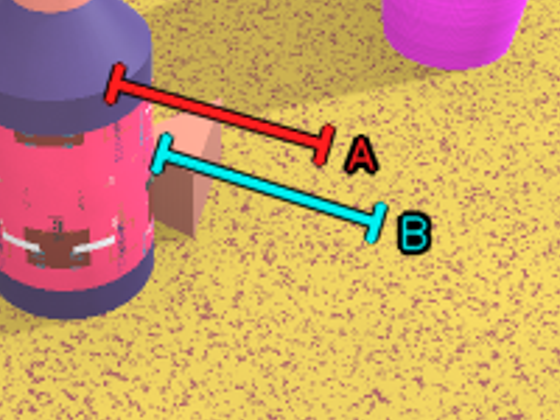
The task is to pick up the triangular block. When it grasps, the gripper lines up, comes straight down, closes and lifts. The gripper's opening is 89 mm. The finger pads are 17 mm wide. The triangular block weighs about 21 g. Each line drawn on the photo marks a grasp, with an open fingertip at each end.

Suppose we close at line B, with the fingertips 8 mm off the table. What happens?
It's held firmly, and lifts cleanly.
